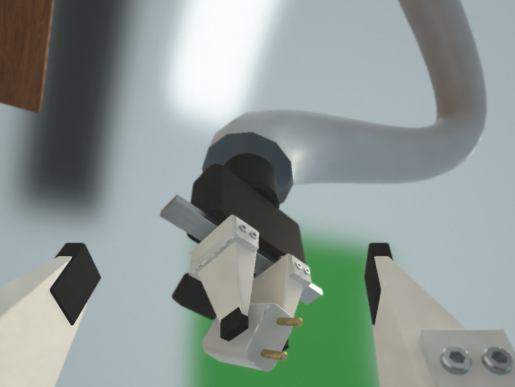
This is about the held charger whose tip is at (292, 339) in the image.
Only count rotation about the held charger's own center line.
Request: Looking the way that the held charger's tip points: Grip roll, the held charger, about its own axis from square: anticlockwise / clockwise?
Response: Anticlockwise
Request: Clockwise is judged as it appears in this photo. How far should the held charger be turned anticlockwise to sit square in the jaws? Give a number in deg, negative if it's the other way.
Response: 8.8
